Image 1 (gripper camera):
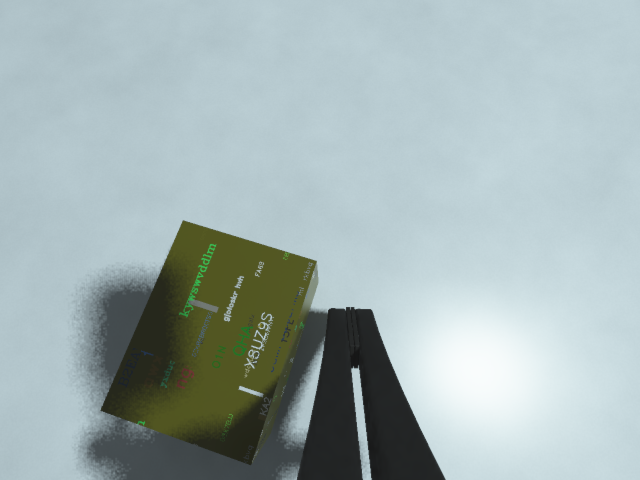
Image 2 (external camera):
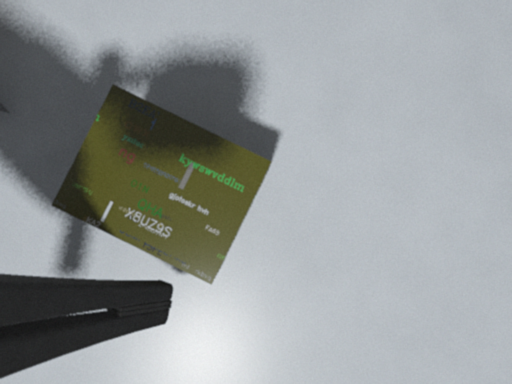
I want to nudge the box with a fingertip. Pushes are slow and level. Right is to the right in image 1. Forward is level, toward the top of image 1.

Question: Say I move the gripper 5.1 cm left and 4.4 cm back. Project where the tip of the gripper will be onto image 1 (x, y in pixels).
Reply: (211, 441)

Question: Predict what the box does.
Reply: It slides, and turns clockwise by about 25° (seen from above).
